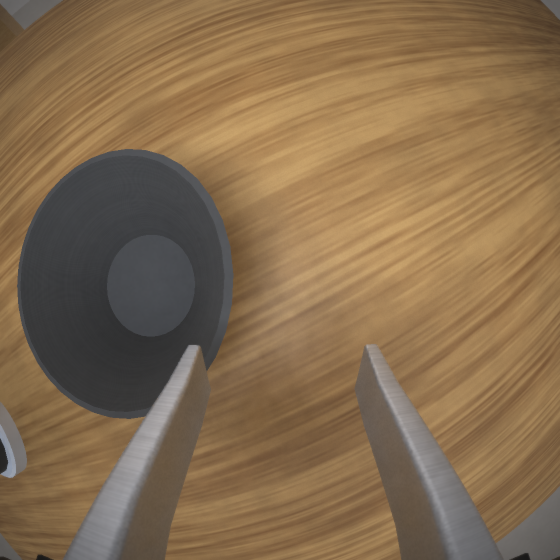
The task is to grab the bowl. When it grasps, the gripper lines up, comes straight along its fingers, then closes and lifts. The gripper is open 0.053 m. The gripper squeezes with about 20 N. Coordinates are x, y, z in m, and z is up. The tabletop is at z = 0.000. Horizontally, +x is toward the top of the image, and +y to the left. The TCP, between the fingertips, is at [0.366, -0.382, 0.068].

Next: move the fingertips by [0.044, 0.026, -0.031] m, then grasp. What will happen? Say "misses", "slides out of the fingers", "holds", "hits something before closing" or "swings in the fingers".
swings in the fingers

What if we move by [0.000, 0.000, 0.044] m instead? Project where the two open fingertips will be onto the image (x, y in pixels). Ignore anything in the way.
[152, 421] and [412, 420]

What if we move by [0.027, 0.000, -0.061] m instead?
[234, 292] and [330, 292]

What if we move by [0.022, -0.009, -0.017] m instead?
[238, 305] and [369, 304]
